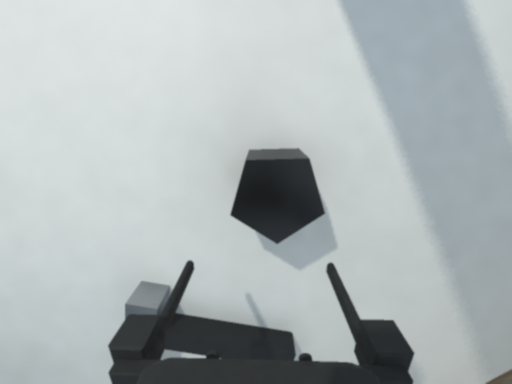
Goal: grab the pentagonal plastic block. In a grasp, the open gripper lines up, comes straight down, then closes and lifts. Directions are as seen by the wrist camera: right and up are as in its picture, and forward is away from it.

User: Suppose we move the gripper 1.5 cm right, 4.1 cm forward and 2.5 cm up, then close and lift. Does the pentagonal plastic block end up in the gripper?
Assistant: No.

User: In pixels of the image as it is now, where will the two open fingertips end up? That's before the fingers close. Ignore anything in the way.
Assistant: [224, 220] and [328, 222]
